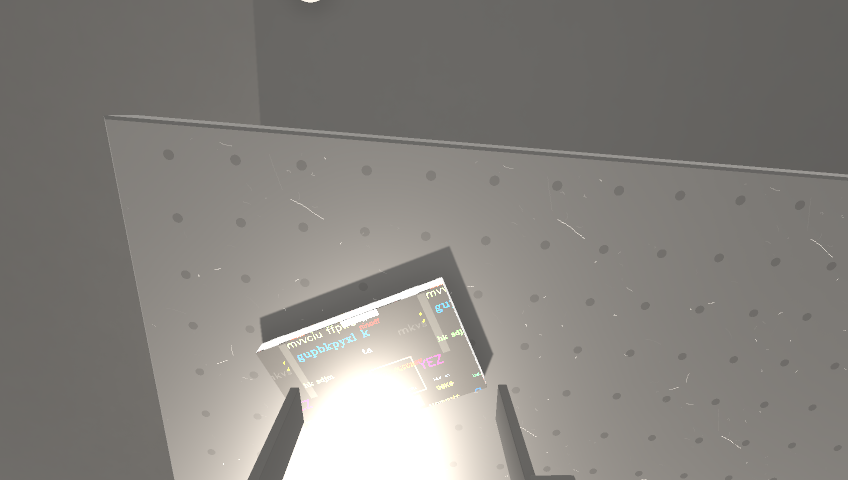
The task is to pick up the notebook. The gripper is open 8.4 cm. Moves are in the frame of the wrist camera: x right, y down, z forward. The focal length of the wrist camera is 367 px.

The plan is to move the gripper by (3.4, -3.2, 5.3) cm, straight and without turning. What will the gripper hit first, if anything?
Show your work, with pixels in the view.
Path of the gripper's tip: (399, 403) to (465, 307)
Height above the table: 10.3 cm to 4.3 cm
Nothing is in the way.
Answer: Nothing

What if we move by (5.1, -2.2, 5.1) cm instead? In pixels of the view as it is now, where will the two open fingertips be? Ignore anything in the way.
(421, 326) and (568, 324)

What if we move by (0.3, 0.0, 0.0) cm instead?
(309, 405) and (504, 402)
